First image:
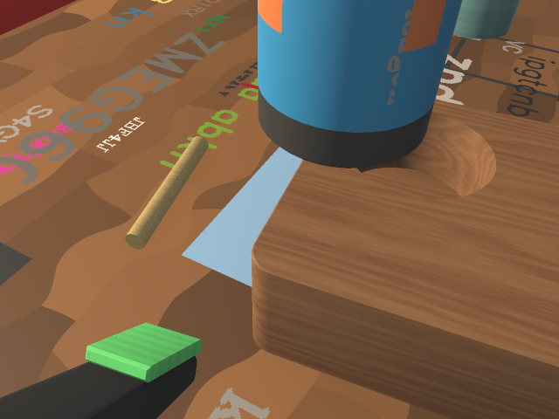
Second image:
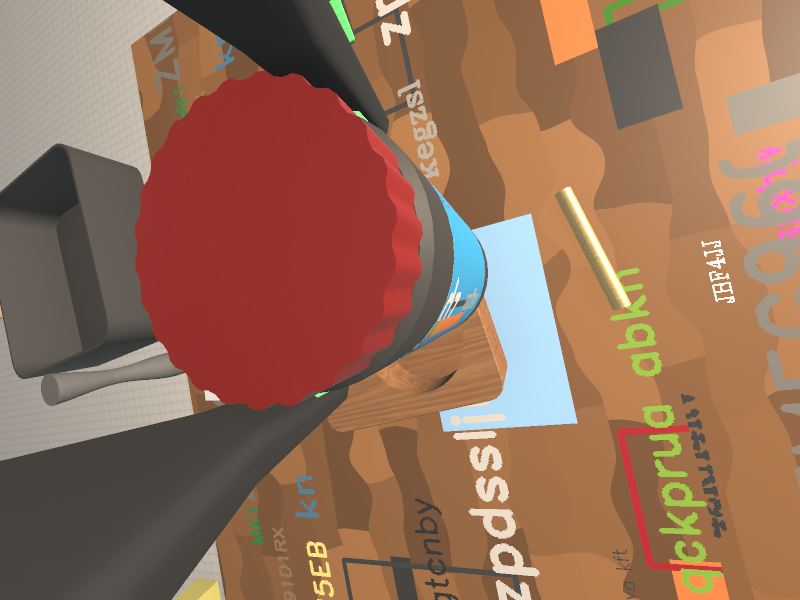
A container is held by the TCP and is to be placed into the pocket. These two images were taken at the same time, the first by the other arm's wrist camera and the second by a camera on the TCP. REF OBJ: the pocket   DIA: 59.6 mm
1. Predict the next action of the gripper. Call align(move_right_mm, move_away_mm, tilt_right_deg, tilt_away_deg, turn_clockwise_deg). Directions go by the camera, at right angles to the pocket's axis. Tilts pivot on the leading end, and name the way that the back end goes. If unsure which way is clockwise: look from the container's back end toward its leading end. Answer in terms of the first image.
align(30.2, 26.0, 0, 0, 0)
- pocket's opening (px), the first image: [419, 149]
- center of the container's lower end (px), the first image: [341, 119]
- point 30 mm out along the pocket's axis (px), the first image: [437, 82]
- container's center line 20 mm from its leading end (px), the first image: [348, 66]
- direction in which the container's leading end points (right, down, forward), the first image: [-0.03, 0.72, 0.69]
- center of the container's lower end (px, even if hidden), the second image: [426, 274]
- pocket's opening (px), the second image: [411, 341]
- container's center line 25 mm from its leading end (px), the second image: [409, 271]
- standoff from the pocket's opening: 24.9 mm
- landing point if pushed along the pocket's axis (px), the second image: [439, 276]
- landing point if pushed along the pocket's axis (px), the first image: [333, 175]
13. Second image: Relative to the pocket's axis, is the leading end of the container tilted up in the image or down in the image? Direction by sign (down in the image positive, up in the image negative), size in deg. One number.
0
